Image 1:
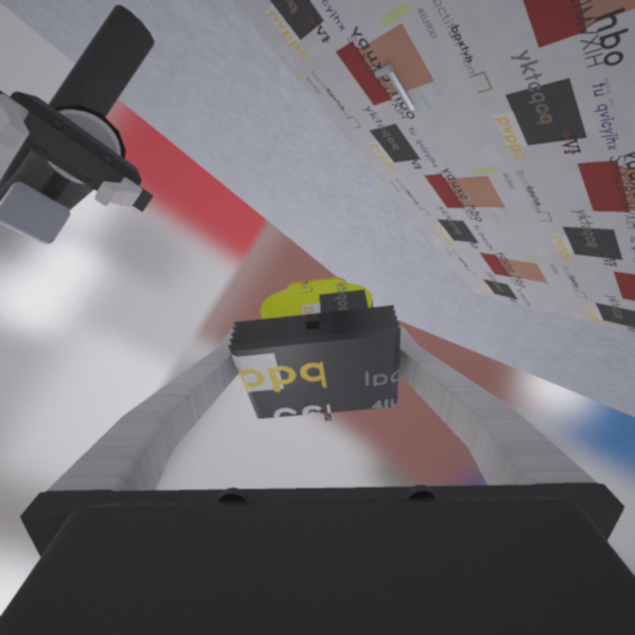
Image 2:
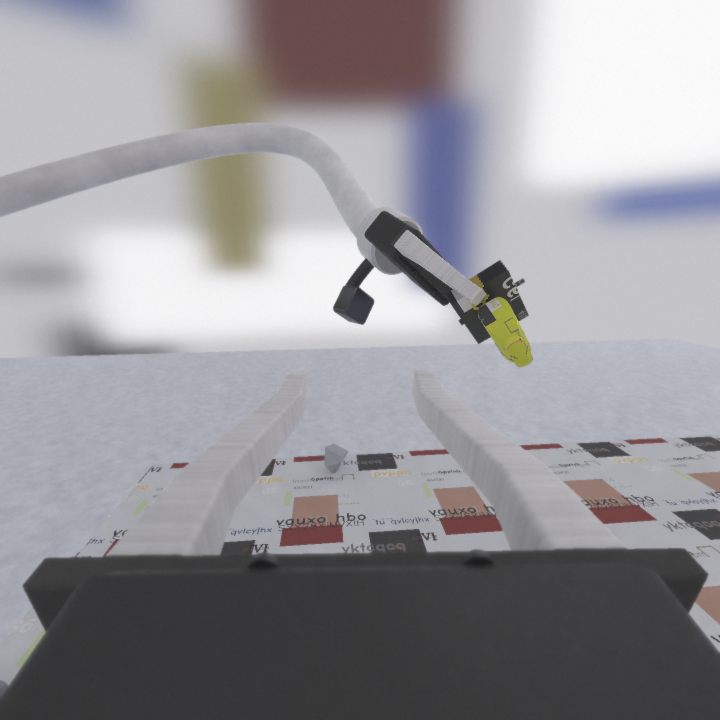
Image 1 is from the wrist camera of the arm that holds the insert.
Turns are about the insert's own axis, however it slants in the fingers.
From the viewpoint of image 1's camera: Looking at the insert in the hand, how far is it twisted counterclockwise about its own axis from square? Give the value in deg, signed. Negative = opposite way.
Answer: 7.3

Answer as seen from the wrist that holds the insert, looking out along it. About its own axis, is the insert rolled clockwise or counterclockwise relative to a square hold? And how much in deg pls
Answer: counterclockwise, 7.3°

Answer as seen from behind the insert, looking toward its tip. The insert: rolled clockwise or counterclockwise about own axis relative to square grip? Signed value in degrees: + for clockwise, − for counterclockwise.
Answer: -7.3

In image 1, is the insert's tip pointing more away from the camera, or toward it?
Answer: away
